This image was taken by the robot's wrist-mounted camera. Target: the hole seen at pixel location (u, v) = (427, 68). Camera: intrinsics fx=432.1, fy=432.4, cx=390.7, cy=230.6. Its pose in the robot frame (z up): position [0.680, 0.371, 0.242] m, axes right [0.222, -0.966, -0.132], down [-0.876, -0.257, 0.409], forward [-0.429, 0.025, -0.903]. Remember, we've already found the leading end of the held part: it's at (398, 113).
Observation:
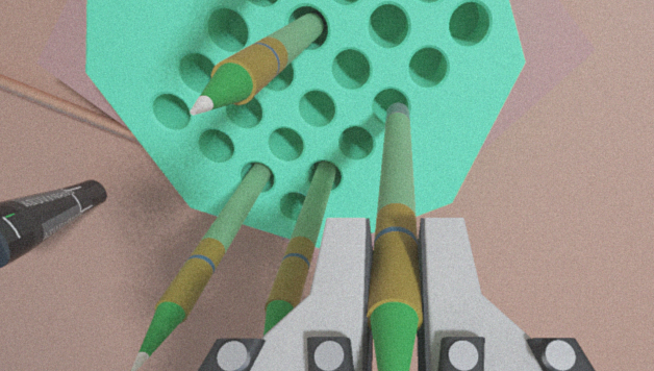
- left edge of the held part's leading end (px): (388, 113)
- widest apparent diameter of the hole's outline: 41 px
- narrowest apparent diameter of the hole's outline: 38 px
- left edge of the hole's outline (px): (408, 68)
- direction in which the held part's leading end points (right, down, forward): [0.02, -0.52, 0.85]
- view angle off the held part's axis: 16°
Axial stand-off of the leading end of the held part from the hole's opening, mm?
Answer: Hard to tell when looking along the axis: roughly 5 to 25 mm. A side view would settle it.
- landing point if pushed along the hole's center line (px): (397, 103)
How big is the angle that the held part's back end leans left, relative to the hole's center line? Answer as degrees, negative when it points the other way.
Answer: +1
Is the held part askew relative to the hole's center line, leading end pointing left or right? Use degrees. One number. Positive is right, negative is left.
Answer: +1
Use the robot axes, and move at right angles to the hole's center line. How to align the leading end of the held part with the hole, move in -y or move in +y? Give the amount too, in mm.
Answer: -y, 9 mm
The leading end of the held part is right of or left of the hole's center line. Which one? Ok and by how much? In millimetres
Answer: left, 13 mm
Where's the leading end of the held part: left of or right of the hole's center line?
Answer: left
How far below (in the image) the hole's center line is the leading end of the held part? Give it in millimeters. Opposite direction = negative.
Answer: +15
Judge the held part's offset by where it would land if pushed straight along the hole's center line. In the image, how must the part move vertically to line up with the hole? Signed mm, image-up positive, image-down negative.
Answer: +15 mm
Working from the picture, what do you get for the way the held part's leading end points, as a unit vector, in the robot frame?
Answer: [0.10, 0.14, -0.99]
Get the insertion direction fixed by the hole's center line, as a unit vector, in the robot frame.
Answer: [0.09, 0.15, -0.98]
